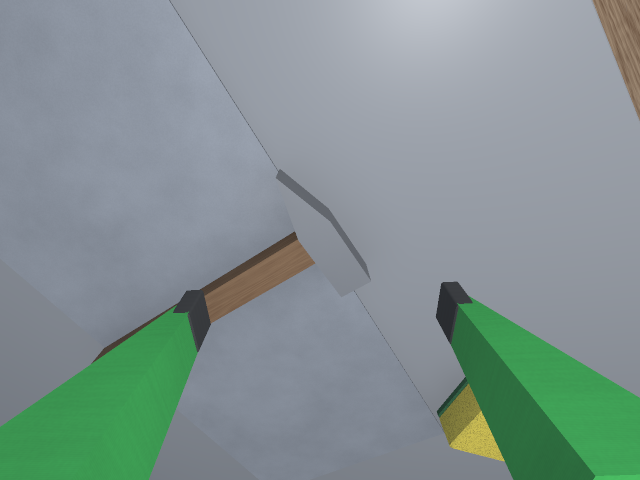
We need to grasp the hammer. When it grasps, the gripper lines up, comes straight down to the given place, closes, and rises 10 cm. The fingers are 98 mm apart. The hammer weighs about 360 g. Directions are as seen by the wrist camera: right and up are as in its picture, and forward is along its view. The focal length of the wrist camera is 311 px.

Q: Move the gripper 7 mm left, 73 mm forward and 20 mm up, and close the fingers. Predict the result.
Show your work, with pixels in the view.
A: Open fingertips: (236, 253) and (385, 248)
Their height above the table: 18 mm
Way in: clear.
The fingers overlap it by 5 mm from their tips.
Width at the pads: 35 mm
Once gripped, the pads press on it head-on.
Weight: about 360 g
Center of mass: (308, 251), 16 mm horizontally from the middle of where it's gripped
The pads can hold that.
Answer: It's held firmly, and lifts cleanly.
